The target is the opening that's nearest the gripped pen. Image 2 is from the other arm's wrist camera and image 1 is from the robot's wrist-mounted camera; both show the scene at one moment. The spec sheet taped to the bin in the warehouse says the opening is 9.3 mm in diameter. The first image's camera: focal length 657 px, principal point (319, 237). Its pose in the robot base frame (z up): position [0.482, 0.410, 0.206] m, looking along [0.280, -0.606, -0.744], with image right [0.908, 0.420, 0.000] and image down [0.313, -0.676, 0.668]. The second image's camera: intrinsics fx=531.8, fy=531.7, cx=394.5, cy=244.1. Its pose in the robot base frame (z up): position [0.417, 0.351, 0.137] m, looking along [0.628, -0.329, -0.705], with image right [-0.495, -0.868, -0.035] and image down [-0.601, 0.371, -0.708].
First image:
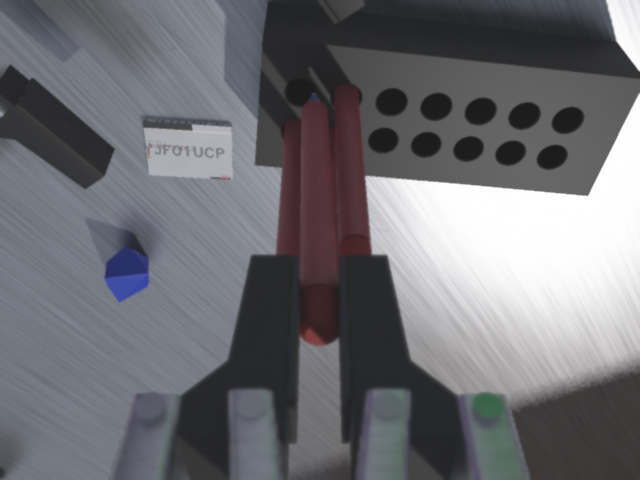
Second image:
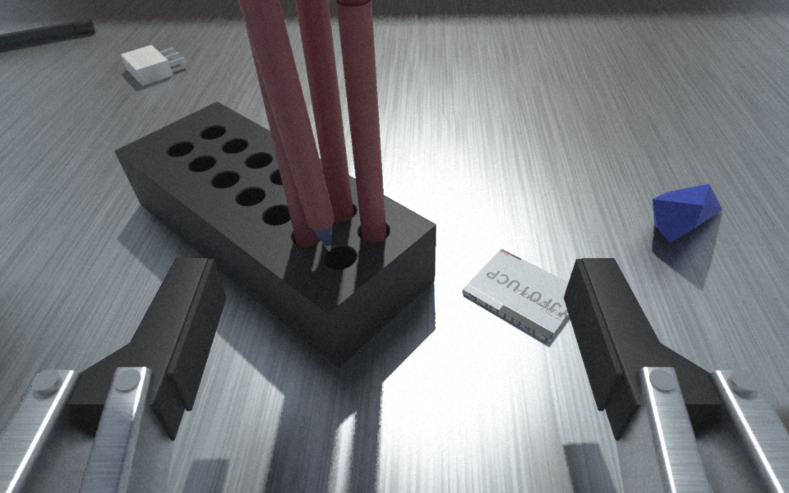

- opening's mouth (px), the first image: (300, 93)
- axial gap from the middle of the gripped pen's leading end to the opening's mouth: 0.2 mm
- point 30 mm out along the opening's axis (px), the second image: (326, 173)
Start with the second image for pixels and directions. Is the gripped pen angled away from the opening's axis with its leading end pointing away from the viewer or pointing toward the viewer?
away
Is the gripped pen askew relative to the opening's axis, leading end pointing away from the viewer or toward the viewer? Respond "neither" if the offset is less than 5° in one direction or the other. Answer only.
neither
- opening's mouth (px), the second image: (339, 256)
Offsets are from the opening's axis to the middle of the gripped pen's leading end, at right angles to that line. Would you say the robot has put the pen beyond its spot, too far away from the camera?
Yes
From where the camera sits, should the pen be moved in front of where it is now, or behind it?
in front
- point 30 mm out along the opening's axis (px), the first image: (298, 148)
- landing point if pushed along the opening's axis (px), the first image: (313, 93)
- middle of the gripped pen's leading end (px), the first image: (313, 93)
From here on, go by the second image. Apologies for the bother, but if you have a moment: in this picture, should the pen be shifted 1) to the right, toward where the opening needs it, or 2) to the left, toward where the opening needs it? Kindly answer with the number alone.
1
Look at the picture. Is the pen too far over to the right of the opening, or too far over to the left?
left
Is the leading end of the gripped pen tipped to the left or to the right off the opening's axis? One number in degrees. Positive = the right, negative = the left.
3.9
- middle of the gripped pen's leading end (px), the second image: (329, 250)
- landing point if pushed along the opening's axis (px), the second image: (329, 250)
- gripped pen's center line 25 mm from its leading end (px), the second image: (311, 186)
